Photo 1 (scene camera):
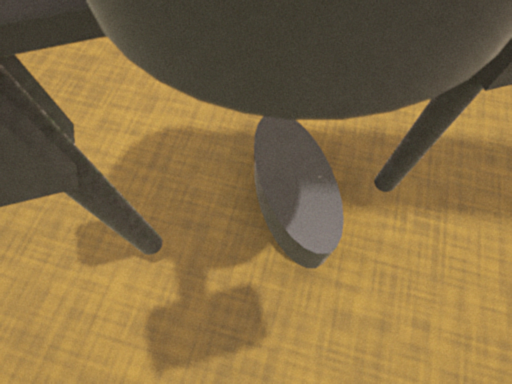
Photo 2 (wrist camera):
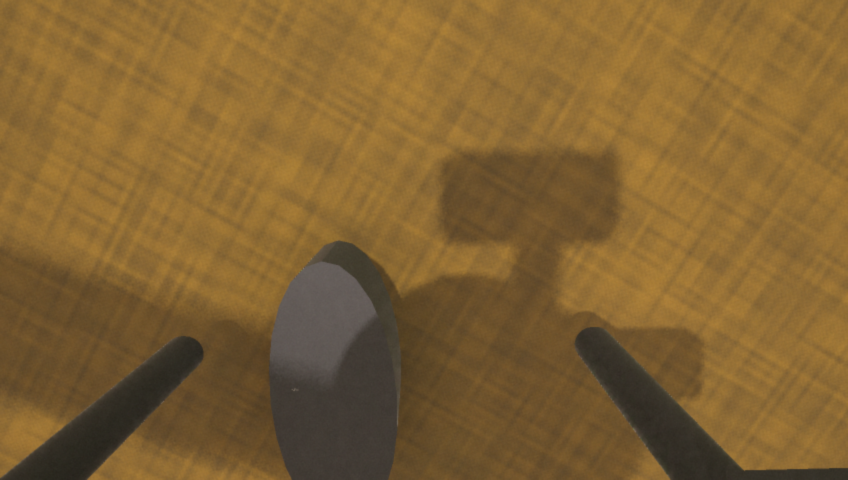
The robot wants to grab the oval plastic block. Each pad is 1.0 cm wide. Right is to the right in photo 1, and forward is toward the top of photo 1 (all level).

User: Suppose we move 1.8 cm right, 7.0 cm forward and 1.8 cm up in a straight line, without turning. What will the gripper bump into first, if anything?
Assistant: Nothing
